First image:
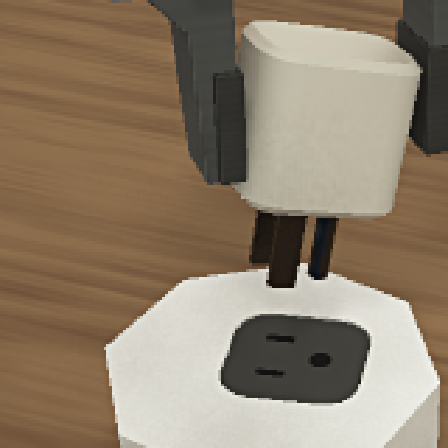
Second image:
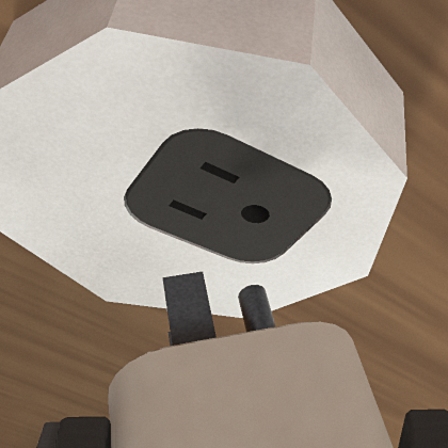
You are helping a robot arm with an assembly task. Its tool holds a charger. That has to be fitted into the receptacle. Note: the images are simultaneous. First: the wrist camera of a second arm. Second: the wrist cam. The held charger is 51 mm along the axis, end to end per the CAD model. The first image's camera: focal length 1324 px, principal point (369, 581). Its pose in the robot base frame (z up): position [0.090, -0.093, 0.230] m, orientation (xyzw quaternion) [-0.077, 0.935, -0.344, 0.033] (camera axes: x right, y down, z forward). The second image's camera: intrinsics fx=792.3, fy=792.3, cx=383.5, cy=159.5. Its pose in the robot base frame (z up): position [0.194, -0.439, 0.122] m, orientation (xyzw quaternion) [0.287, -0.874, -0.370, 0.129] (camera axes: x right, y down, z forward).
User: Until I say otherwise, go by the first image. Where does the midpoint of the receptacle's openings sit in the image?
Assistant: (296, 357)
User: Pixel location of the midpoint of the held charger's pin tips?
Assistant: (292, 276)
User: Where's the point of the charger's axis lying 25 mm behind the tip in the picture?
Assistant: (311, 167)
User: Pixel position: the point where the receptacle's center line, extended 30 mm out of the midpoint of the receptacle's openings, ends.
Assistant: (289, 252)
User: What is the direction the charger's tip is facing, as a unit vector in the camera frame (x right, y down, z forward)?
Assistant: [-0.20, 0.81, 0.55]
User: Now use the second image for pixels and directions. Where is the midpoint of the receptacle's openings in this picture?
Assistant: (228, 202)
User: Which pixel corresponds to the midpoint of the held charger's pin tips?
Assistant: (216, 298)
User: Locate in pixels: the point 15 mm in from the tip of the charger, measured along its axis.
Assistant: (231, 368)
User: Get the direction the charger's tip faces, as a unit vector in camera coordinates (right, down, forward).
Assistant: [-0.31, -0.58, 0.75]
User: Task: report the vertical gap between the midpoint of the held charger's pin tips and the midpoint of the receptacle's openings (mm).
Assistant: 22.3 mm
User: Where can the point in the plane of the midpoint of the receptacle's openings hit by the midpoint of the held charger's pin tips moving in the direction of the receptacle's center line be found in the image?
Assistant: (232, 197)
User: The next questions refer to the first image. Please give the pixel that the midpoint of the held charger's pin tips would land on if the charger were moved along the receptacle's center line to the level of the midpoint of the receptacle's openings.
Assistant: (297, 353)
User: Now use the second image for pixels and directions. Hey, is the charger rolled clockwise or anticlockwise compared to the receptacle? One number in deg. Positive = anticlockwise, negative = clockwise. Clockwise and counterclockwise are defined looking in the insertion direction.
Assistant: 30
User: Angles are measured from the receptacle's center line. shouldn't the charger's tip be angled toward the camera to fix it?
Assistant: yes
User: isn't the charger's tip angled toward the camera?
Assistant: no
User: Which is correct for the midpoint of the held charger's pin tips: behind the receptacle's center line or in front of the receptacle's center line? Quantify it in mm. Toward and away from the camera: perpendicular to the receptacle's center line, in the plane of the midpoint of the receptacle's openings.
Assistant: In front, 1.5 mm
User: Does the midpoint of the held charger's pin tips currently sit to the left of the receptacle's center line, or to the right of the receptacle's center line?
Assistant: Right
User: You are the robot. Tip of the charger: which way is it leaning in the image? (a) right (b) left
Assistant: b
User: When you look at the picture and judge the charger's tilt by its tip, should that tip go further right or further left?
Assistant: The tip should go further right.
